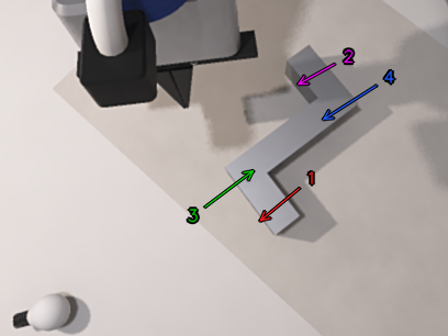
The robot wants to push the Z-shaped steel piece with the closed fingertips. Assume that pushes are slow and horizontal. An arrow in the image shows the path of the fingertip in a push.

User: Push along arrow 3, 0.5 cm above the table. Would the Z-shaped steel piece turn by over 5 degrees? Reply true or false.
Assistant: false
